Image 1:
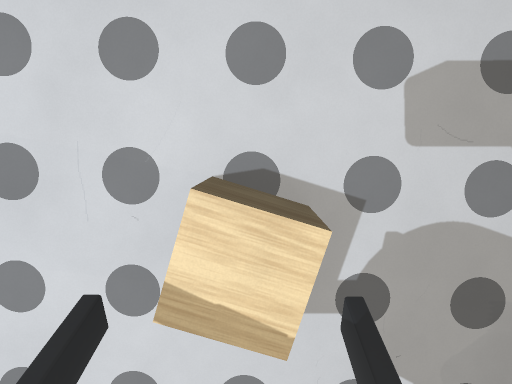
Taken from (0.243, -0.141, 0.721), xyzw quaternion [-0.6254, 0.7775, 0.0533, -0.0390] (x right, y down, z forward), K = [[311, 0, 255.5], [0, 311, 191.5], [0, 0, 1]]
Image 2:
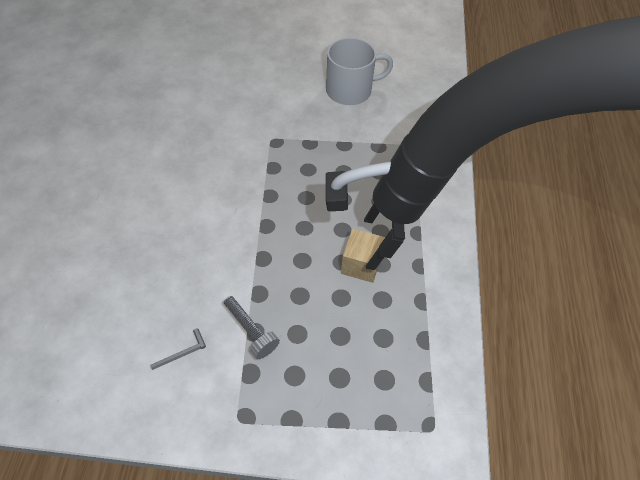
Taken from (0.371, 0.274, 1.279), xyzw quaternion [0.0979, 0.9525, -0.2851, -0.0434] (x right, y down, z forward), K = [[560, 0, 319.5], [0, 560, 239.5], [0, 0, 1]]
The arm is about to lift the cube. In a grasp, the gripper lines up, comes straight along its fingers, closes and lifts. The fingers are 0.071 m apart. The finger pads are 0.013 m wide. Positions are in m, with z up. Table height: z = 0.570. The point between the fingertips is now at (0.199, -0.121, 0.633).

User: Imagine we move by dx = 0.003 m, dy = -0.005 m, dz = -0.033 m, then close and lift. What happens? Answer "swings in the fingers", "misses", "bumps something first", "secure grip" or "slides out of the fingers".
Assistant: secure grip

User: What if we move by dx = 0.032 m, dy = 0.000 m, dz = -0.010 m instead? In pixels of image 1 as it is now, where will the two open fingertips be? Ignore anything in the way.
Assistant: (93, 203) and (315, 204)

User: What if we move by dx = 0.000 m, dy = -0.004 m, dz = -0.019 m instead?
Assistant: (142, 282) and (339, 283)

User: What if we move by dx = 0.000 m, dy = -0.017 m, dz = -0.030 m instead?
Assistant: (182, 264) and (363, 265)

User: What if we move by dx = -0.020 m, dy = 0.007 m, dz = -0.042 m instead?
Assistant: (148, 306) and (308, 308)

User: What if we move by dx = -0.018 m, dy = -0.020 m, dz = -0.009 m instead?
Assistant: (190, 335) and (403, 337)
